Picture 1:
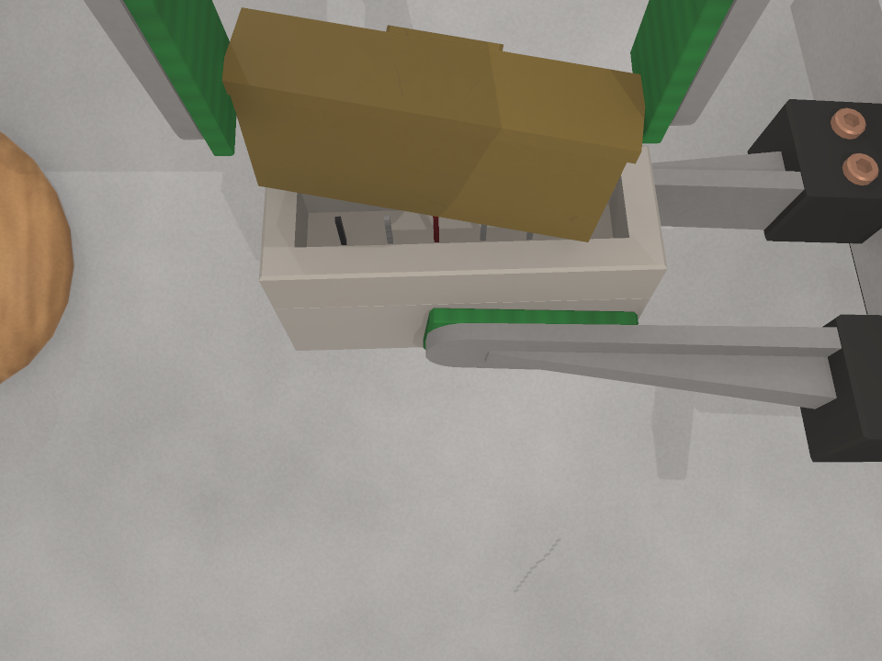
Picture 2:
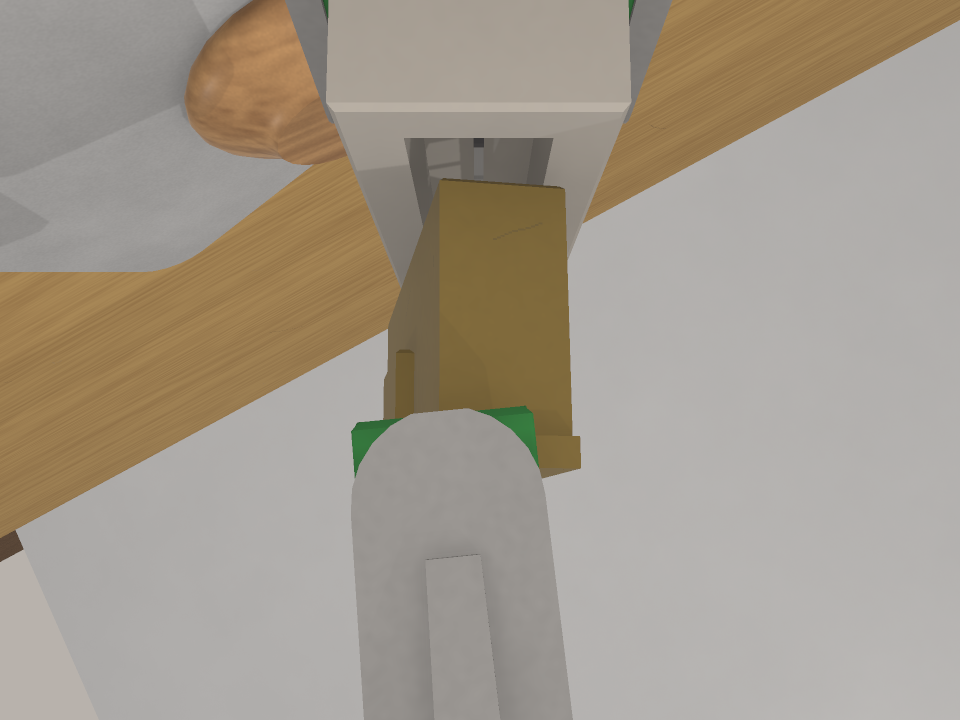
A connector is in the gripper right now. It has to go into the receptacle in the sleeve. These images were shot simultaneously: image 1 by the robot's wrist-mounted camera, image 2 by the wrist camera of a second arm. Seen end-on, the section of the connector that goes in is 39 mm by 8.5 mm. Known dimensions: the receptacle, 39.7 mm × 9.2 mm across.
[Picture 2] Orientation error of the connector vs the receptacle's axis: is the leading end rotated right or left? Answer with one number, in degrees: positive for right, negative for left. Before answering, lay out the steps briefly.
Leading end at (455, 270)
10 mm back along its center line: (455, 381)
If it were straight, that would be at (454, 382)
The difference has a component of 0.8 px right
At about 11.59 px/mm, that's 0.8 / 11.59 = 0.1 mm
Its tail end leans asin(0.1 / 10) = 1° that way, so its leading end points left
Final answer: -1
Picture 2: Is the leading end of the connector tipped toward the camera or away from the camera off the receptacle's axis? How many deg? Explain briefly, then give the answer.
If it were straight, the connector would be seen about 76° from end-on
It's seen about 72° from end-on
Its tail end leans 76 - 72 = 4° toward the camera, so its leading end points away from the camera
Final answer: 4° away
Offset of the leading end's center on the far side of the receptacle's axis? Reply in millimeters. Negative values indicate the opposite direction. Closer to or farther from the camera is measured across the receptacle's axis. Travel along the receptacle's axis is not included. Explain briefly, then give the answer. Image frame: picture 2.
Picture 2: leading end at (455, 270), receptacle at (478, 232)
Picture 1: leading end at (428, 184), receptacle at (460, 209)
Let g be the gap along the axis, d the offset away from picture 2's camera, and s the offset to the right in picture 2
s ≈ -2.0 mm
In picture 2 it looks 3.3 mm out along the axis: 0.96 g + 0.29 d = 3.3
In picture 1 it looks -3.8 mm across the axis (right is positive): -1.0 d + 0.04 s = -3.8
Solving: g = 2.3 mm, d = 3.7 mm
Final answer: 3.7
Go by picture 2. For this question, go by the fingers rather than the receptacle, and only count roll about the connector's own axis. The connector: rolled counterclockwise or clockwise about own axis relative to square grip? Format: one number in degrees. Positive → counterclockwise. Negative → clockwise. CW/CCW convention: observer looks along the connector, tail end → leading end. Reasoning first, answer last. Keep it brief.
Across its leading end, its midline runs from (407, 267) to (502, 272)
Square in the fingers, that would run from (407, 270) to (503, 269)
So it's rolled about 11° clockwise
Final answer: -11
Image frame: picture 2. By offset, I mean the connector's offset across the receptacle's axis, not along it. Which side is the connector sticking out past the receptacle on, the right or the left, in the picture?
left
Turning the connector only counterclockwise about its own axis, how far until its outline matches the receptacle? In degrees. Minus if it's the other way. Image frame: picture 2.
11
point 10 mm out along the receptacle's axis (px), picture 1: (461, 161)
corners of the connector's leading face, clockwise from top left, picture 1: (276, 128), (594, 182), (587, 243), (258, 187)
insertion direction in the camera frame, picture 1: [0.01, 0.37, 0.93]
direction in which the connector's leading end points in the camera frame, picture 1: [-0.05, 0.37, 0.93]
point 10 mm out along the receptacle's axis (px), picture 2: (478, 349)
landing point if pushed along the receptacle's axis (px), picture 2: (455, 244)
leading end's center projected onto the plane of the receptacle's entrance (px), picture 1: (429, 195)
